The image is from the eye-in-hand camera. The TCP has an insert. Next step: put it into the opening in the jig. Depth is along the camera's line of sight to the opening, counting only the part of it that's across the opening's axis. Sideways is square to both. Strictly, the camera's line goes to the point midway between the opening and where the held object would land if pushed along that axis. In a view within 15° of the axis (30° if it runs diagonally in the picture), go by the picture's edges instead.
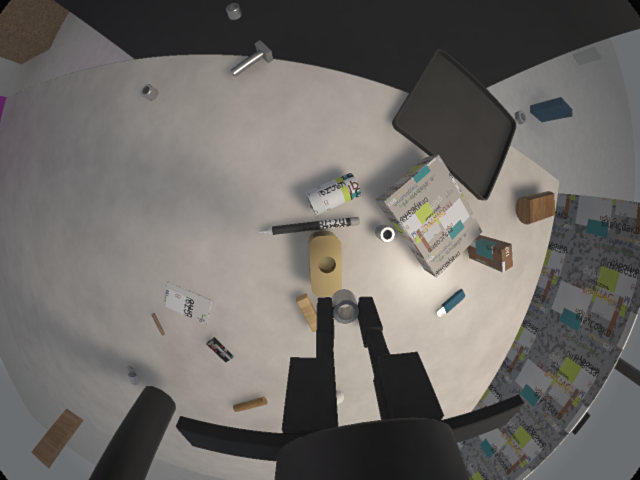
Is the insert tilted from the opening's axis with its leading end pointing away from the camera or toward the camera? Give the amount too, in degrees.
2° away
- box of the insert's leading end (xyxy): [331, 289, 355, 311]
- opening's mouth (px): (327, 264)
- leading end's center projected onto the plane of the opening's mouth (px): (329, 266)
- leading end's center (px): (343, 300)
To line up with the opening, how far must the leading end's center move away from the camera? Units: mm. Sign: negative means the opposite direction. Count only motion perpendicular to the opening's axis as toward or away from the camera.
-2.2
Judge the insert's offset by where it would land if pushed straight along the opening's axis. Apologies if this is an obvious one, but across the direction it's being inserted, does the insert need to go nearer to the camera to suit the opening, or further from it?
nearer
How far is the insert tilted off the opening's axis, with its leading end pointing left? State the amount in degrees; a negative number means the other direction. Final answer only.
-4
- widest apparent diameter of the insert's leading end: 25 px
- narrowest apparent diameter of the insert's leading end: 22 px
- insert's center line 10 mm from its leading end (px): (344, 306)
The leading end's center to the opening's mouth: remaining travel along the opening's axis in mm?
Can't tell exactly from this far: probably 75 to 100 mm. A closer look would help.
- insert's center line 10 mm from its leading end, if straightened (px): (346, 307)
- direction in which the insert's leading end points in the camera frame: [0.00, -0.19, 0.98]
